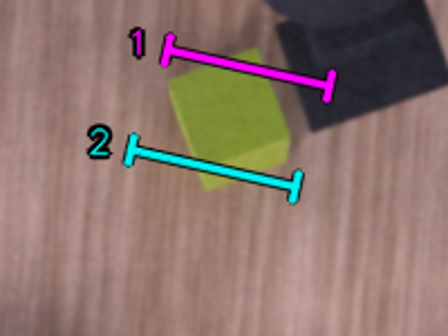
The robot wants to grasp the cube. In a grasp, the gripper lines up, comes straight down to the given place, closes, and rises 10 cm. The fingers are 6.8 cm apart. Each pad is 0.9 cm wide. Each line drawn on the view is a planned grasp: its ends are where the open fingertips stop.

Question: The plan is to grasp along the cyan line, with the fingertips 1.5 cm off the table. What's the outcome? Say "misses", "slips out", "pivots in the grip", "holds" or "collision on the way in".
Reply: slips out
